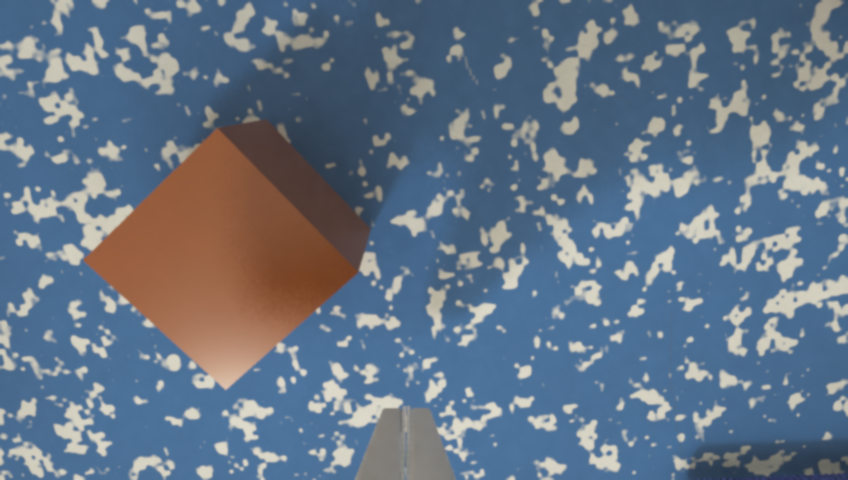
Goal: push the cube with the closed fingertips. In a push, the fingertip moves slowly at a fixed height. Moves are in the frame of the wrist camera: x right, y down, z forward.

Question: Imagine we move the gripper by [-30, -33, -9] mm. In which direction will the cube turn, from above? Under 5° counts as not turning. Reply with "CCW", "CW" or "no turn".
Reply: no turn

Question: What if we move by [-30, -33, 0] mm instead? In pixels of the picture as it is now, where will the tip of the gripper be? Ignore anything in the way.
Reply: [288, 290]

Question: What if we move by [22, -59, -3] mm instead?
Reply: [492, 187]
